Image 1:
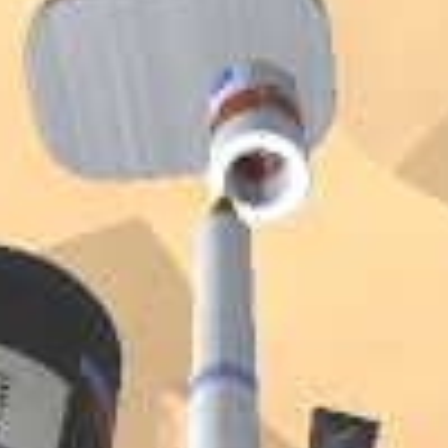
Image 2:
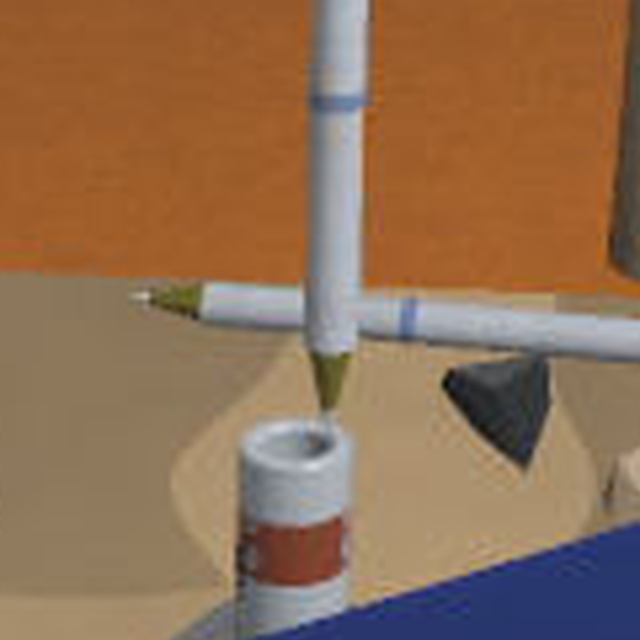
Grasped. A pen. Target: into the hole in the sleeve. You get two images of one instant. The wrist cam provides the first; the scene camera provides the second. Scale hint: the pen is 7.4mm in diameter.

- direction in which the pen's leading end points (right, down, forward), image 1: [0.00, -0.53, 0.85]
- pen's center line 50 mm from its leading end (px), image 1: (224, 406)
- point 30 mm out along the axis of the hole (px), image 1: (267, 286)
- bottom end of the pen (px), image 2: (328, 428)
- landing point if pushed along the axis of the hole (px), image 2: (327, 452)
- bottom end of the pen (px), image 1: (224, 193)
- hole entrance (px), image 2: (294, 441)
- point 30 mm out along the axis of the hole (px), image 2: (299, 239)
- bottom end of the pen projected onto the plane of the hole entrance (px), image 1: (224, 181)
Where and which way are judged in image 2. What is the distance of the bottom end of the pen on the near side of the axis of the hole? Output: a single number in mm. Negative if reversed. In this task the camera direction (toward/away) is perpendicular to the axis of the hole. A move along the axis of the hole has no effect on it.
3
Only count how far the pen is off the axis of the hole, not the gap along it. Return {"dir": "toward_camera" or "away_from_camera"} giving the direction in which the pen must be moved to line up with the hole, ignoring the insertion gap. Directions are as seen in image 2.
{"dir": "away_from_camera"}
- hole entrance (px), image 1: (260, 180)
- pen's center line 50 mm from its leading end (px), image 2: (337, 85)
